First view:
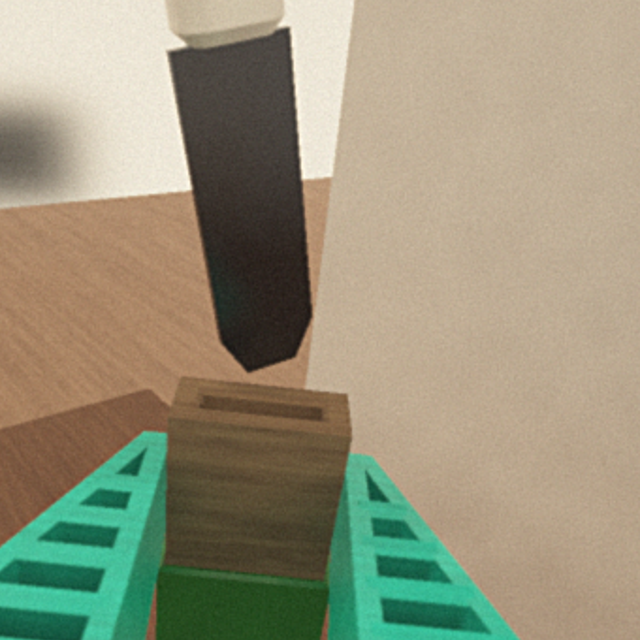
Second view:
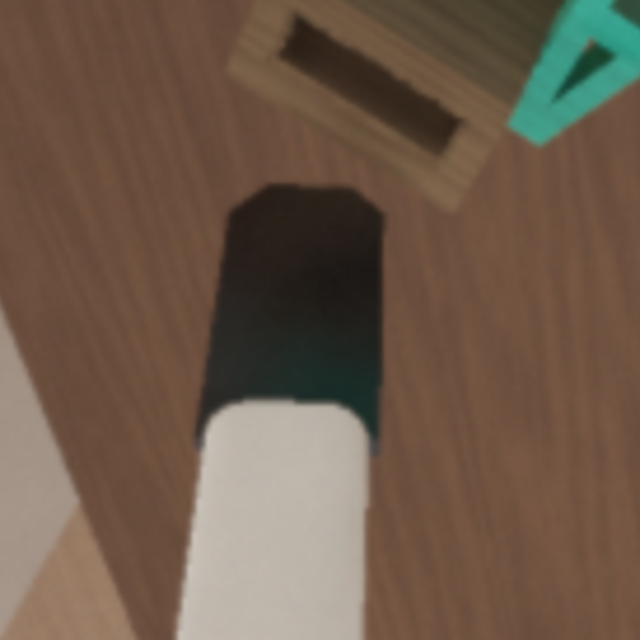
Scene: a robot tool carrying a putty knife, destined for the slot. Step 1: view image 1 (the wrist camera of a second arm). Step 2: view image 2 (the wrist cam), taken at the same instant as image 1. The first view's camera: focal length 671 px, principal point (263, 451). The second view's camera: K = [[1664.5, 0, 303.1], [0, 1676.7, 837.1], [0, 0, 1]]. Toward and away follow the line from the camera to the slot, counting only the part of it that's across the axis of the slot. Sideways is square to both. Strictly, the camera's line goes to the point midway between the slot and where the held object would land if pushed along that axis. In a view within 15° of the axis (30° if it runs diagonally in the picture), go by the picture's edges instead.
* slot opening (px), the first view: (262, 404)
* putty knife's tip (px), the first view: (271, 364)
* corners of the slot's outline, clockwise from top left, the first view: (202, 390), (323, 403), (324, 419), (198, 406)
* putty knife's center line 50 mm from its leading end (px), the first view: (234, 78)
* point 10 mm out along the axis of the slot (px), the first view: (267, 354)
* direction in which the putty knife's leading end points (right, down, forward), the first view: [0.12, 0.76, 0.64]
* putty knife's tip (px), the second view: (308, 188)
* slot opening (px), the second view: (367, 91)
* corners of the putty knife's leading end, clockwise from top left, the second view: (266, 184), (351, 185), (351, 192), (266, 191)
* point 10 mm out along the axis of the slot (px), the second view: (345, 129)
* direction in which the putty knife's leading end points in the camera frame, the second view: [0.04, -0.73, 0.69]
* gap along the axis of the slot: 1.4 mm
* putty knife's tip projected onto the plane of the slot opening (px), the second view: (311, 183)
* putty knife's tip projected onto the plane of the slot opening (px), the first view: (270, 370)
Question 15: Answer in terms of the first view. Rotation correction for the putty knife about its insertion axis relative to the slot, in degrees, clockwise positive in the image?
+26
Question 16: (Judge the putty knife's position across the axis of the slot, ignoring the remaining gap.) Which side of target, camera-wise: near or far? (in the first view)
Far.
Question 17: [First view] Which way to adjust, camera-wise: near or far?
Near.
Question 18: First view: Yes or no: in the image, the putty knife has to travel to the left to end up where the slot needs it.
Yes
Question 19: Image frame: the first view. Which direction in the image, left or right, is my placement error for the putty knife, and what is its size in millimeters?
Right, 0.8 mm
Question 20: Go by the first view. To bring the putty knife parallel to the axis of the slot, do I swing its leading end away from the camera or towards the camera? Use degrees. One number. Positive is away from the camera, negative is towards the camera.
-7
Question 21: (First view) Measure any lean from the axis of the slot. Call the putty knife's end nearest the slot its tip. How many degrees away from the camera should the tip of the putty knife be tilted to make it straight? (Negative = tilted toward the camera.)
-7°
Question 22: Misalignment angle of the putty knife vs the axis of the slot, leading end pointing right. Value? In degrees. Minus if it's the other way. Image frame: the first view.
+12
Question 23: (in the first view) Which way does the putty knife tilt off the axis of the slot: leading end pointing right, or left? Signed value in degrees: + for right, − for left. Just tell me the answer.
+12
